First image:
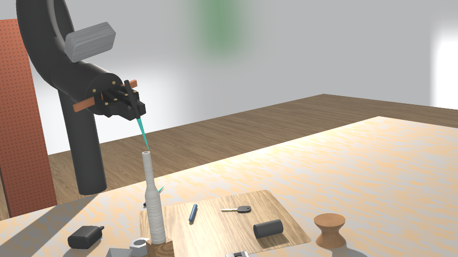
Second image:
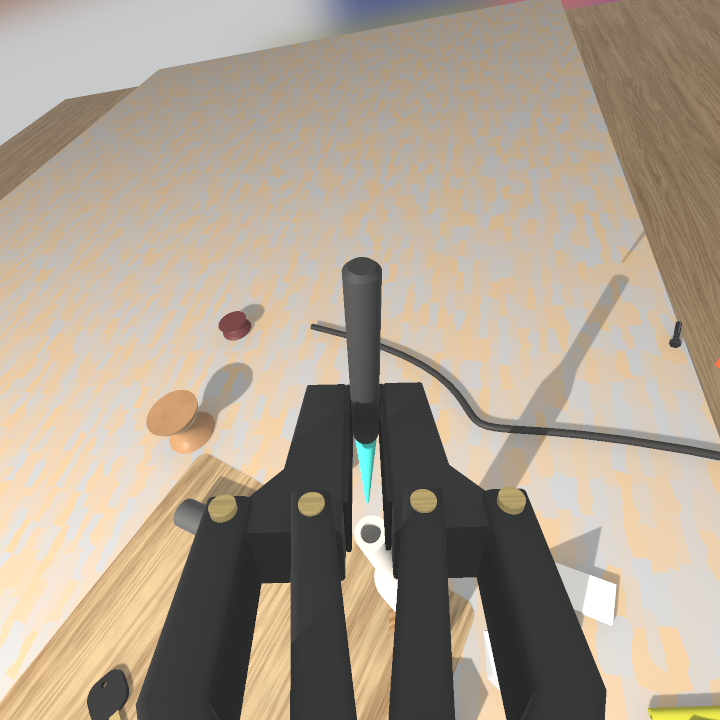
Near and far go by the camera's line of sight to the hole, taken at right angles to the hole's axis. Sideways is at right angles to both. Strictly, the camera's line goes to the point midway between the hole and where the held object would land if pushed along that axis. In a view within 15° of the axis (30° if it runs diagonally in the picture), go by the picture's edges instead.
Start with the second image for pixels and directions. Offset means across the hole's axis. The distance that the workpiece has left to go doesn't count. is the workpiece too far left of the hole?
no
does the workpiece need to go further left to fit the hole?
yes
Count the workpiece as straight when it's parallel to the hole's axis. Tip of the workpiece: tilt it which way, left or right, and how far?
9.2° to the right
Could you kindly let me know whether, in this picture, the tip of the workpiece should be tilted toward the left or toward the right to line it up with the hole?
The tip should be tilted toward the right.
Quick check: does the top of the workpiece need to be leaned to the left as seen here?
Yes.
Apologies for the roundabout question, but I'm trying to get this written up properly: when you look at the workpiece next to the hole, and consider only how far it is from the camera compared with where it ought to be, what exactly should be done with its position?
Move it closer to the camera
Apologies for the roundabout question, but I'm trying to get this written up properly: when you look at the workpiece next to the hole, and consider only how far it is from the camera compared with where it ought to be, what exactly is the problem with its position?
It's too far from the camera
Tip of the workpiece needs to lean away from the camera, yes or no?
No
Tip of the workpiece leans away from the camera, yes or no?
Yes
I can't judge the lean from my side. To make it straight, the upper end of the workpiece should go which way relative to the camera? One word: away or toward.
away
